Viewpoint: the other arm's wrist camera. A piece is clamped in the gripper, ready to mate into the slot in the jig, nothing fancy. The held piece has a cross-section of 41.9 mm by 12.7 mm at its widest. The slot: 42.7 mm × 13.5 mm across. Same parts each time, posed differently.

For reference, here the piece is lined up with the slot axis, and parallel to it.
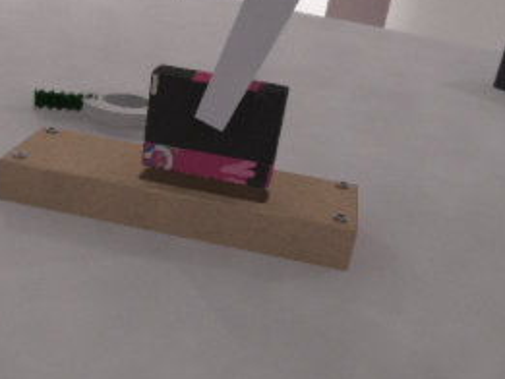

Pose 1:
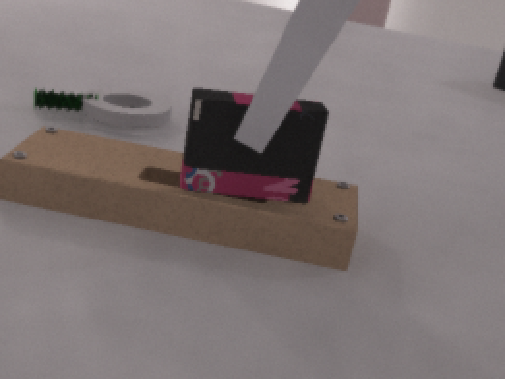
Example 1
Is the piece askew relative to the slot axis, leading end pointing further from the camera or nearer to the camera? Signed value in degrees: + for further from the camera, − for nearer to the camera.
0.0
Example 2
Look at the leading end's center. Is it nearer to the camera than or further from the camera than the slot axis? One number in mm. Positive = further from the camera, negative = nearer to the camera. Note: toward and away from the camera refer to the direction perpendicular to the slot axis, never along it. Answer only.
-0.3
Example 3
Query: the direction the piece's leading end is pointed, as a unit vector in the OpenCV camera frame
[-0.11, 0.88, 0.47]

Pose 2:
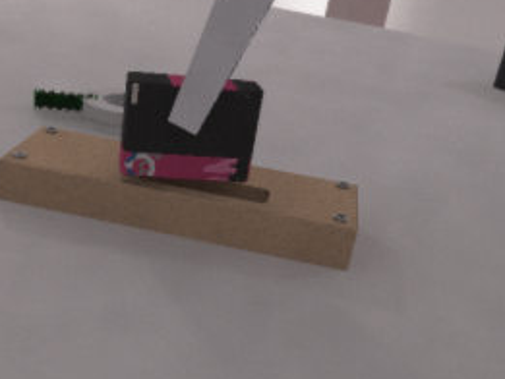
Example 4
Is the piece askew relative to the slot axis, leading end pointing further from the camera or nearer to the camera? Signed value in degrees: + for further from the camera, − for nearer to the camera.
0.5
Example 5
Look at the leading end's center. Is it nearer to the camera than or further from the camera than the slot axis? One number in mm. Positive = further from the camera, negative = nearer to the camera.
0.4
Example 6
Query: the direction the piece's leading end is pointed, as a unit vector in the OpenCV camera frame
[-0.11, 0.87, 0.47]

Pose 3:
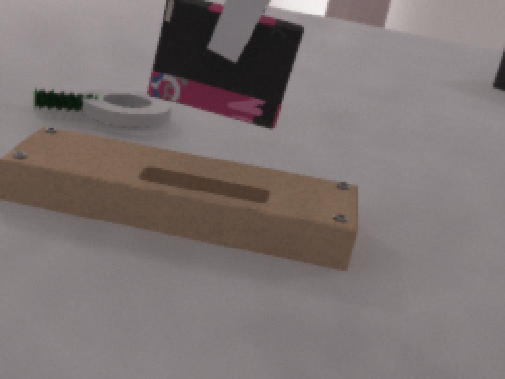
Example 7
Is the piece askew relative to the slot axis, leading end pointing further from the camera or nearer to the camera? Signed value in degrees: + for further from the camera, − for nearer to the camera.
0.3
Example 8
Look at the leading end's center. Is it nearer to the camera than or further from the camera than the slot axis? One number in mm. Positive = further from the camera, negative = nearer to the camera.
5.5
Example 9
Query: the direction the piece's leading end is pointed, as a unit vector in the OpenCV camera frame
[-0.21, 0.86, 0.47]

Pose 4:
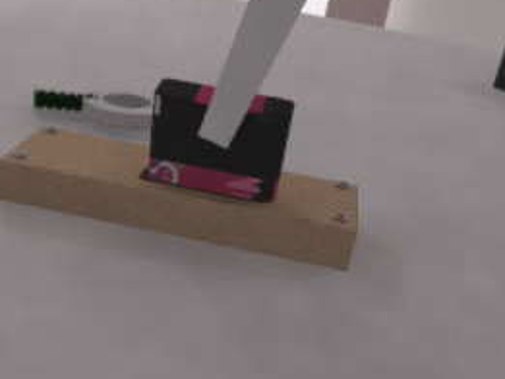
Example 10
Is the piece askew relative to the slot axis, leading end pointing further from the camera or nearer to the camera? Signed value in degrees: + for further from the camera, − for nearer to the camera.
10.7
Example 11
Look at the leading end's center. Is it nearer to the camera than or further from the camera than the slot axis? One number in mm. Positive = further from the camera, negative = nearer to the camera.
-0.8
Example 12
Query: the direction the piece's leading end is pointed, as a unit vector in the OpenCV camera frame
[-0.07, 0.78, 0.62]

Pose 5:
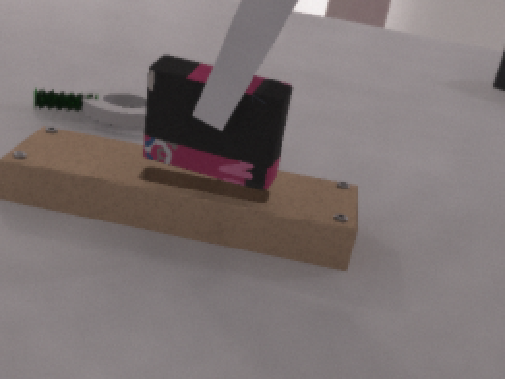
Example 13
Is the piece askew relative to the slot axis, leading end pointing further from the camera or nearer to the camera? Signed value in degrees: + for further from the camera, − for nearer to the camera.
10.0
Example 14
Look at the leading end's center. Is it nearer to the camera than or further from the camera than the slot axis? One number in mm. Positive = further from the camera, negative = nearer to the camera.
-6.2
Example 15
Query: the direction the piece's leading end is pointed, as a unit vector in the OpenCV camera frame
[-0.06, 0.79, 0.61]

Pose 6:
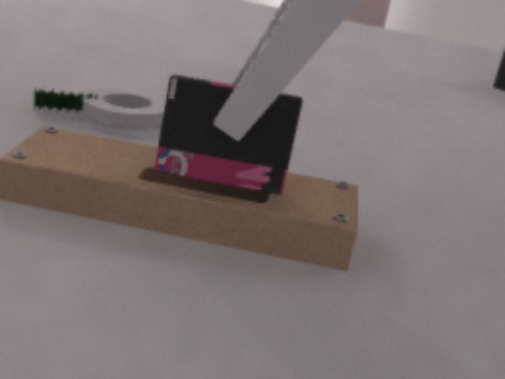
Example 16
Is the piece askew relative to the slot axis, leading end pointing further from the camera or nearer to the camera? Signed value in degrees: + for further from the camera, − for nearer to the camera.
-10.2
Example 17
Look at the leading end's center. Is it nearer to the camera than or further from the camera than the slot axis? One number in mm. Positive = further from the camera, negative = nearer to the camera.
-0.2
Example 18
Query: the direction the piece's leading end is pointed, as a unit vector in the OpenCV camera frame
[-0.16, 0.94, 0.30]
